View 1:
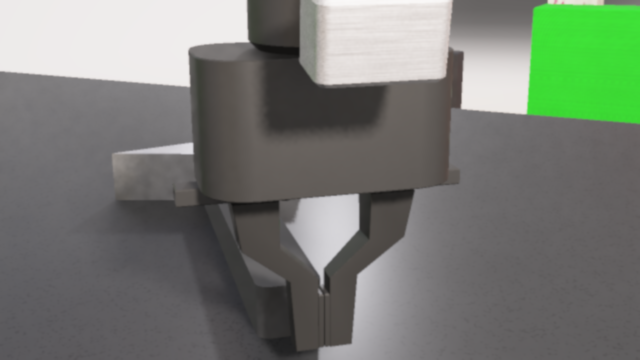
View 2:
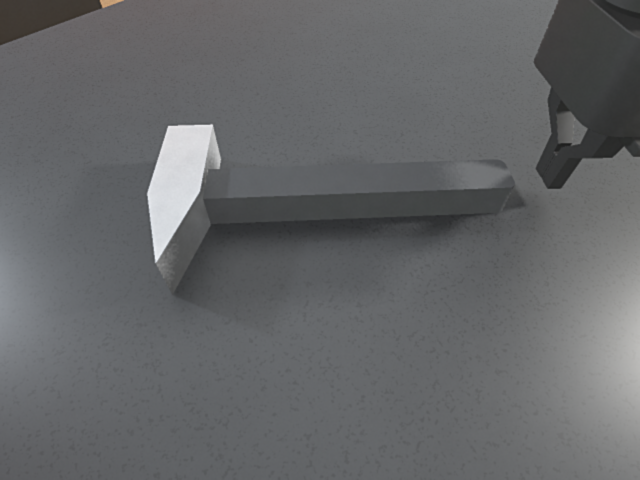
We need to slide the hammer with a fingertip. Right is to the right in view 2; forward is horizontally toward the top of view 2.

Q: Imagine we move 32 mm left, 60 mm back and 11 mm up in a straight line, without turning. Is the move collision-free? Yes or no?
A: Yes
